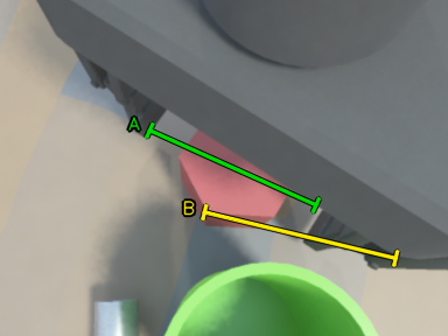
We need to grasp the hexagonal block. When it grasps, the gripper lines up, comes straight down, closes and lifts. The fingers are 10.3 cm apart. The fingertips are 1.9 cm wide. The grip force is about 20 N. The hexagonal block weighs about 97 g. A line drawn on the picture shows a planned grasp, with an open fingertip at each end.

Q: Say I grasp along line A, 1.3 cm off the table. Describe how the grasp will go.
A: It's held firmly, and lifts cleanly.
